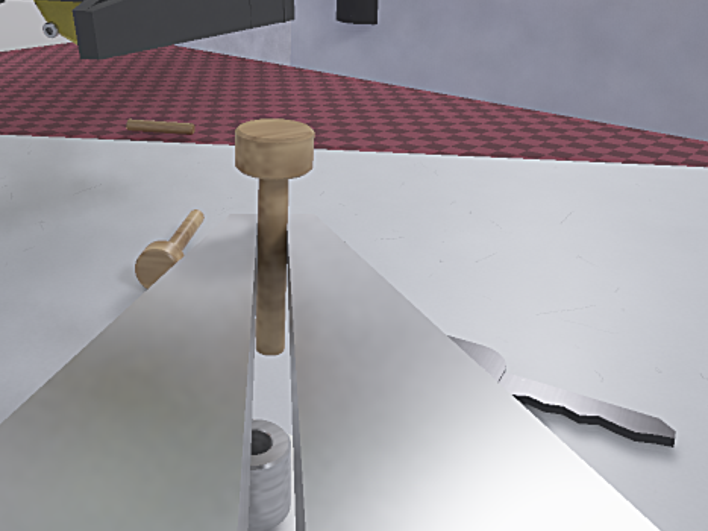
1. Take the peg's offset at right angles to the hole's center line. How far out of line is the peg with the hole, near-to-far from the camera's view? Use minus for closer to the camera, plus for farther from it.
+10.5 mm
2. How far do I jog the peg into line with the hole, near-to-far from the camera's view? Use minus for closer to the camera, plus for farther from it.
-10.5 mm
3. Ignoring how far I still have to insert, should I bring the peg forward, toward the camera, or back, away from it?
I should bring it forward.
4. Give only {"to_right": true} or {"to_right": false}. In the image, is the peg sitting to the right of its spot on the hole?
{"to_right": true}
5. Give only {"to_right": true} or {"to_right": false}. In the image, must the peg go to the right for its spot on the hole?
{"to_right": false}
